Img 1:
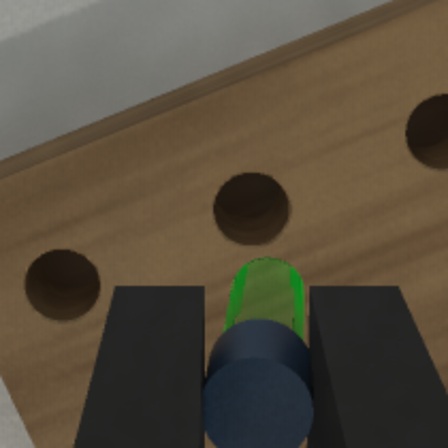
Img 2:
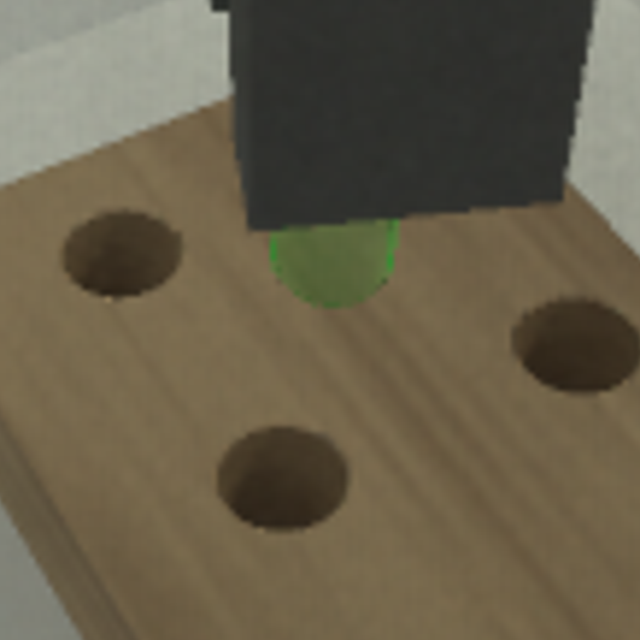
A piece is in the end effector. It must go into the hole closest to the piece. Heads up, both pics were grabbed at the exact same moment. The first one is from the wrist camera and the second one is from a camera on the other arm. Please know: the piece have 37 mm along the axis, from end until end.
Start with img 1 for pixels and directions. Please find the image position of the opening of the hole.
(251, 209)
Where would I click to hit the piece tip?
(268, 290)
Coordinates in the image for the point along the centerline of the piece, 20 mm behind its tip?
(262, 347)
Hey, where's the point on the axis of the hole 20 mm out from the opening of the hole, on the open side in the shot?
(260, 248)
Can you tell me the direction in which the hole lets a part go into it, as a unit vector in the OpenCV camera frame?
[-0.03, -0.20, 0.98]
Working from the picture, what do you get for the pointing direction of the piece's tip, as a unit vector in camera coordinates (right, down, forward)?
[0.08, -0.20, 0.98]
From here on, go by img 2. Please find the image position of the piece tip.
(331, 263)
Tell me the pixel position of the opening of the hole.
(282, 475)
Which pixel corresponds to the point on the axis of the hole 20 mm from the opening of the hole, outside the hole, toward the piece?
(284, 325)
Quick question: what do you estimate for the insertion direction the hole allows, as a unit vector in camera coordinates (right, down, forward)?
[0.05, 0.66, 0.75]
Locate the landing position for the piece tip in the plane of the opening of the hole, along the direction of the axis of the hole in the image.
(323, 465)
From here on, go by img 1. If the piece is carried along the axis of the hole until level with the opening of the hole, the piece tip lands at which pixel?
(255, 233)
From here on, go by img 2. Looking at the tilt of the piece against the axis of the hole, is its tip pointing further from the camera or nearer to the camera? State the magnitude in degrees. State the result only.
Further, 6°
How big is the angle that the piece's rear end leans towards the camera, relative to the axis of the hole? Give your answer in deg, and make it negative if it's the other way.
6
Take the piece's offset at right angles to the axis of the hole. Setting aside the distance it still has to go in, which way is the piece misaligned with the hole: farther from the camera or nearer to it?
Farther
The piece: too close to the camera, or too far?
Too far
